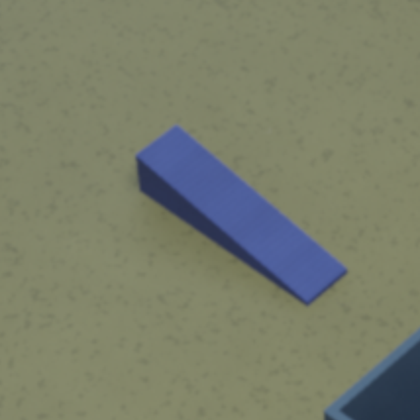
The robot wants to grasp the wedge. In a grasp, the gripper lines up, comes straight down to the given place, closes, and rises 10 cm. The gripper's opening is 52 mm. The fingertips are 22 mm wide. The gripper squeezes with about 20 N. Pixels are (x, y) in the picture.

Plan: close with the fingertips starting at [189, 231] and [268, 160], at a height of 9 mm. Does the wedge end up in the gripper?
Yes
